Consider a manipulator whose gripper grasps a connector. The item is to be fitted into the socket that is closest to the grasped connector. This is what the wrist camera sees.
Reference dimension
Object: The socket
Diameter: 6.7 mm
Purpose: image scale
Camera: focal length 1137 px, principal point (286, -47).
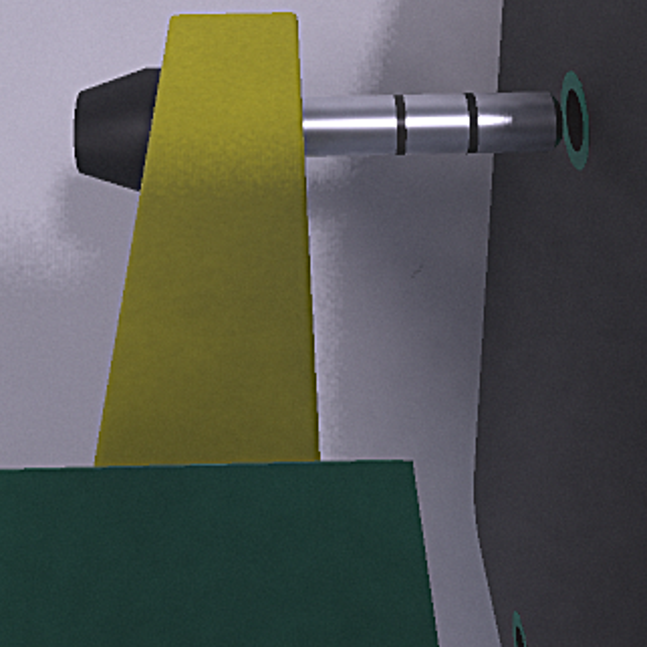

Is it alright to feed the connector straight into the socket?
Yes. It's lined up and straight, so guide it straight in.
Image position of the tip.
(558, 121)
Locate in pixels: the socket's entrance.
(574, 120)
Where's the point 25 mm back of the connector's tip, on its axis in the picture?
(323, 126)
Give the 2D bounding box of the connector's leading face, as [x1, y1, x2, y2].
[553, 100, 563, 142]
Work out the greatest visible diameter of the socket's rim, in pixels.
63 px
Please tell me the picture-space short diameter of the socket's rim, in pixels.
17 px
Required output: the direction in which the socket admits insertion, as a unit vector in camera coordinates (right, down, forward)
[1.00, -0.05, 0.02]
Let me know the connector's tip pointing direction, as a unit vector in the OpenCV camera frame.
[1.00, -0.02, 0.01]
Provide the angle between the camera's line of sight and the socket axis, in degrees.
75.0°
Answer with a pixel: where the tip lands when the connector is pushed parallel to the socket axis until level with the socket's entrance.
(574, 120)
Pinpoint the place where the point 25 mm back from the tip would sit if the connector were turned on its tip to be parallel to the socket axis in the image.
(323, 134)
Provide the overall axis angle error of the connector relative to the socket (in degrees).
2.1°
